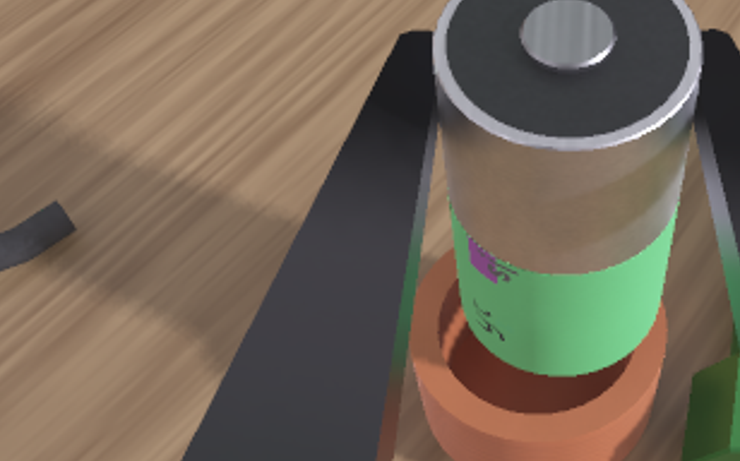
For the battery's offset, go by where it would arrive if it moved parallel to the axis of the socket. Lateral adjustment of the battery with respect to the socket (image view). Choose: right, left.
Left

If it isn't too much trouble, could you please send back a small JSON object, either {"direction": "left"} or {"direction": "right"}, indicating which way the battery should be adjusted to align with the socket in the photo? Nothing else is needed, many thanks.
{"direction": "left"}

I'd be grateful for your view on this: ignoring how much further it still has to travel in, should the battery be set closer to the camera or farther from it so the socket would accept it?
closer

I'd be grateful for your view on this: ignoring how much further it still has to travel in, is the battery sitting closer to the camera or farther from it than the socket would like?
farther
